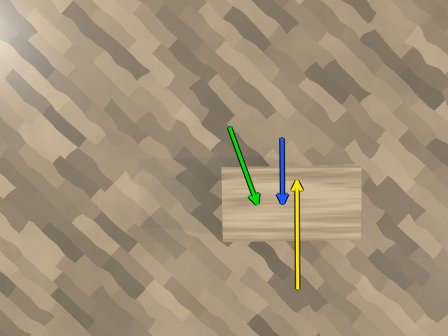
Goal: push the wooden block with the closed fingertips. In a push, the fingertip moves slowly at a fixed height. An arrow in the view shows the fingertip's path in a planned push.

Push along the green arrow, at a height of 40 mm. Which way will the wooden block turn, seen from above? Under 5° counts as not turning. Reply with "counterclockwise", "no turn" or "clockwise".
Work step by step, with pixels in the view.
The push goes from (229, 128) to (256, 203).
In the view, it goes mostly down.
The center of mass is at (286, 204).
The push's line passes left of the center of mass.
Pushing down, left of the center of mass, turns it counterclockwise.
Answer: counterclockwise
